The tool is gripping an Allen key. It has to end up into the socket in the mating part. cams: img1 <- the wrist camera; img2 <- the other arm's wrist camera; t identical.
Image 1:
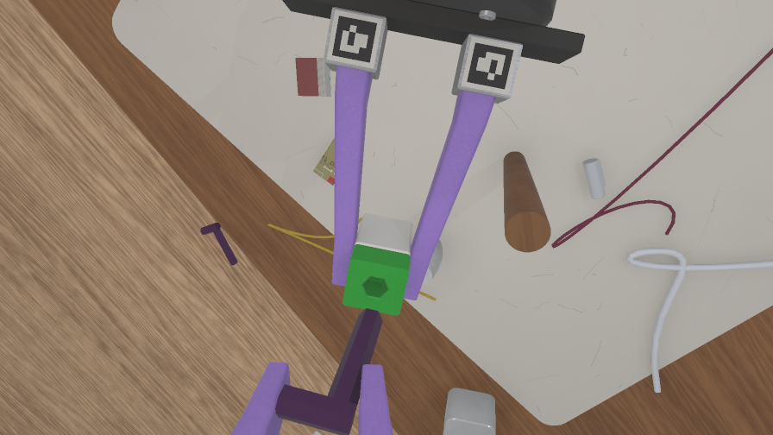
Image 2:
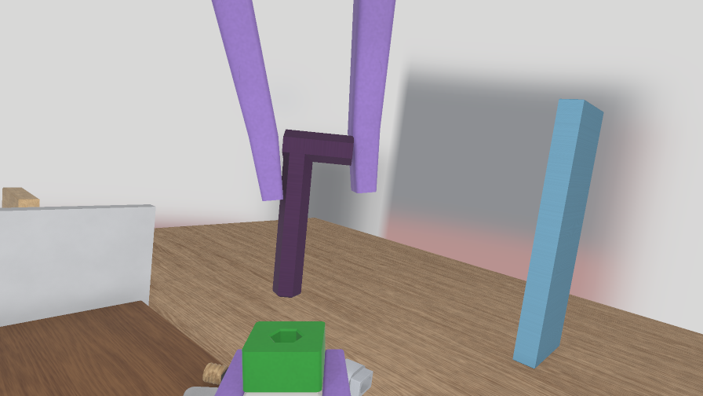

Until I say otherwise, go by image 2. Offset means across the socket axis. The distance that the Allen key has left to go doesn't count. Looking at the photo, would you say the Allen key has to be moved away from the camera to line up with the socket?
No
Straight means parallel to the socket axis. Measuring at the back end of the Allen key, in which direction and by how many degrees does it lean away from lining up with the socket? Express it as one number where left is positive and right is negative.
-6°
